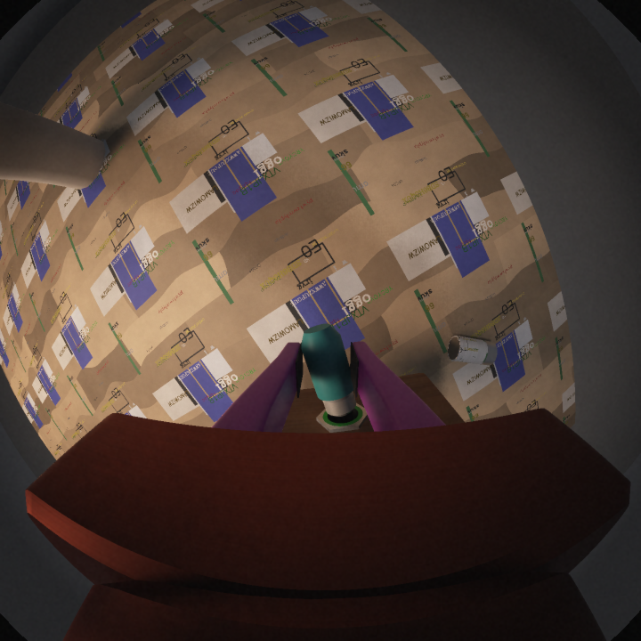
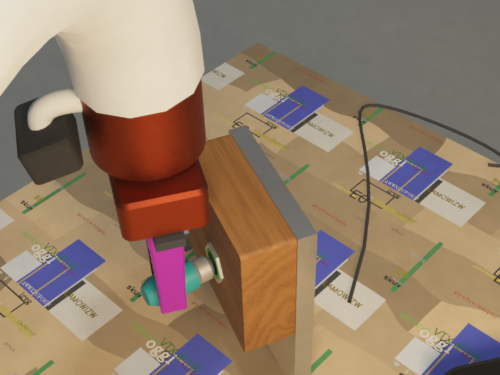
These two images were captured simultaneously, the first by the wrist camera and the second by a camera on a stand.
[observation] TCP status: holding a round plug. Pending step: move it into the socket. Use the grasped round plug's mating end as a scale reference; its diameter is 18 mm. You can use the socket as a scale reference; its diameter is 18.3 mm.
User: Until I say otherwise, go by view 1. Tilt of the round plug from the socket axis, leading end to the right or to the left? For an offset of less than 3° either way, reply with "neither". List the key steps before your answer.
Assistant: Leading end at (342, 410)
50 mm back along its center line: (317, 331)
If it were straight, that would be at (331, 328)
The difference has a component of 14.7 px to the left
At about 1.92 px/mm, that's 14.7 / 1.92 = 7.7 mm
Its rear end leans asin(7.7 / 50) = 9° that way, so its leading end points to the right
Answer: right
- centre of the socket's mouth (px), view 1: (342, 414)
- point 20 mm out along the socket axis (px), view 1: (339, 384)
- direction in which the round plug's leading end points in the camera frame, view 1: [0.29, 0.93, 0.22]
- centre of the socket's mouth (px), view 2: (212, 263)
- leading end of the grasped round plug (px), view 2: (210, 265)
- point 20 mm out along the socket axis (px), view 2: (186, 272)
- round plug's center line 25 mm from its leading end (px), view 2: (179, 280)
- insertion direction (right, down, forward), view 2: [0.92, -0.28, 0.27]
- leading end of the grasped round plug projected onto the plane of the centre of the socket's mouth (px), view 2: (212, 264)
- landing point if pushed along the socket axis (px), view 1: (342, 413)
